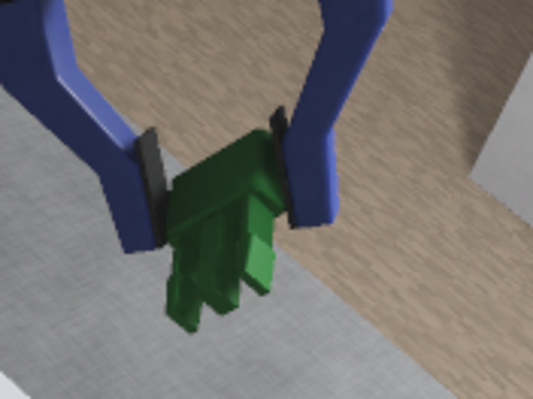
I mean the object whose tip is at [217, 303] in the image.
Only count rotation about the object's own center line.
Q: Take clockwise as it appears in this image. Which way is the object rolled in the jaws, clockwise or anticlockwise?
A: anticlockwise
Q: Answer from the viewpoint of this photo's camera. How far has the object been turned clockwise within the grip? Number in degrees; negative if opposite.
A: -25
